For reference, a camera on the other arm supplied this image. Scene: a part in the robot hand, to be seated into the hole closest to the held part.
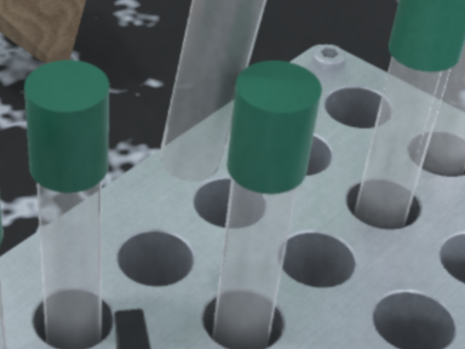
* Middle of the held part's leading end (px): (189, 161)
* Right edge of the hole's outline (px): (193, 259)
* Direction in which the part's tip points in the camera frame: [-0.09, 0.64, 0.77]
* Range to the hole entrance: 18.5 cm
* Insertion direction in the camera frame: [0.01, 0.70, 0.72]
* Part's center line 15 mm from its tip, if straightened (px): (195, 83)
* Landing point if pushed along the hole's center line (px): (179, 276)
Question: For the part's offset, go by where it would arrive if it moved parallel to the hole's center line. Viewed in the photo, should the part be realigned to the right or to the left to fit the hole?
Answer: Left
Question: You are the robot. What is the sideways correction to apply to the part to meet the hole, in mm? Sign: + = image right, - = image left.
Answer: -4.4 mm
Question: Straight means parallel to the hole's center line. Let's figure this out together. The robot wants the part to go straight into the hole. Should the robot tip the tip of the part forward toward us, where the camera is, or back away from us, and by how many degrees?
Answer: Forward toward us, 4 degrees.
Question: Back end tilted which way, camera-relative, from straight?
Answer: Toward the camera.
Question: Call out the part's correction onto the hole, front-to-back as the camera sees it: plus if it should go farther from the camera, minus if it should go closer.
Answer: +4.3 mm
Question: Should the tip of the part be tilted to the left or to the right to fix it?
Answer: The tip should be tilted to the right.
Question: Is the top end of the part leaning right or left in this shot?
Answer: Right.
